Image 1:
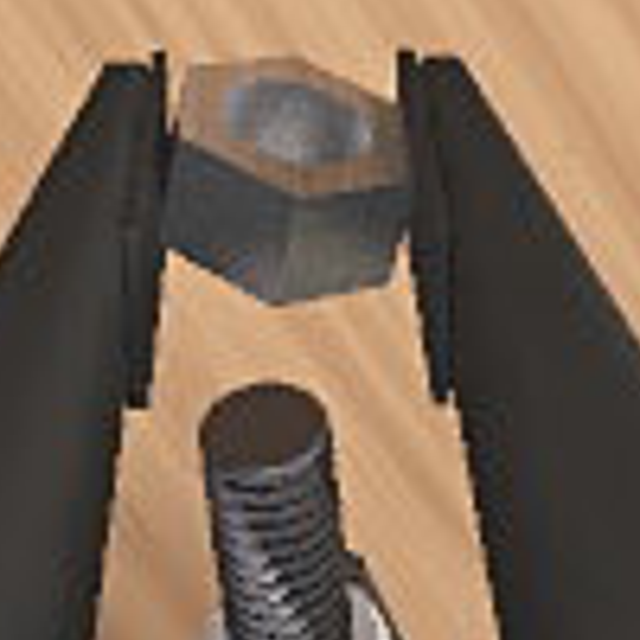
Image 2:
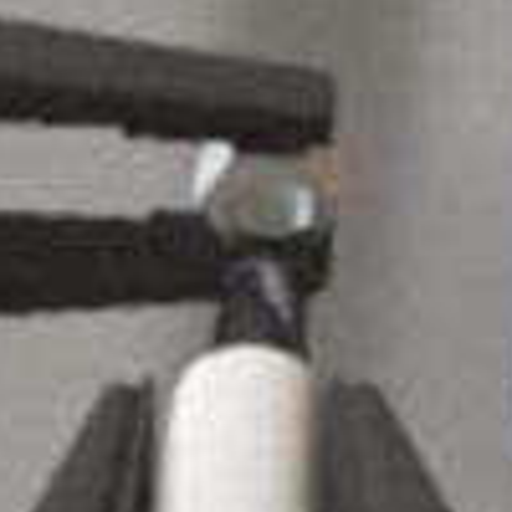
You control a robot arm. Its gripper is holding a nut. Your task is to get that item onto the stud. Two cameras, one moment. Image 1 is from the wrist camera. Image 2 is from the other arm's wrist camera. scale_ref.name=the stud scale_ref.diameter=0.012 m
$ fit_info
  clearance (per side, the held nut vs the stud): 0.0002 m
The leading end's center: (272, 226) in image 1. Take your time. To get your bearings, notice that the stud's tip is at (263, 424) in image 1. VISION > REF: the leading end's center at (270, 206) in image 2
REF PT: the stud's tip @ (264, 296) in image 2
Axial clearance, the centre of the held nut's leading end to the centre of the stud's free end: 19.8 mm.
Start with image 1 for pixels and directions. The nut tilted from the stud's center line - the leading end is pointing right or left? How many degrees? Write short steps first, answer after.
Leading end at (272, 226)
10 mm back along its center line: (296, 122)
If it were straight, that would be at (259, 120)
The difference has a component of 36.9 px right
At about 12.2 px/mm, that's 36.9 / 12.2 = 3.0 mm
Its tail end leans asin(3.0 / 10) = 17° that way, so its leading end points left
Answer: left, 17 degrees
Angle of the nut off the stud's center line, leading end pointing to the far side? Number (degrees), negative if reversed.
2
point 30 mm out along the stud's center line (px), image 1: (225, 120)
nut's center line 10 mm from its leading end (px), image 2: (272, 159)
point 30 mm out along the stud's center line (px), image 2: (274, 191)
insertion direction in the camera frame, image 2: [-0.07, 0.39, -0.92]
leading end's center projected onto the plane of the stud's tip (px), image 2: (263, 277)
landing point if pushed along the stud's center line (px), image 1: (295, 422)
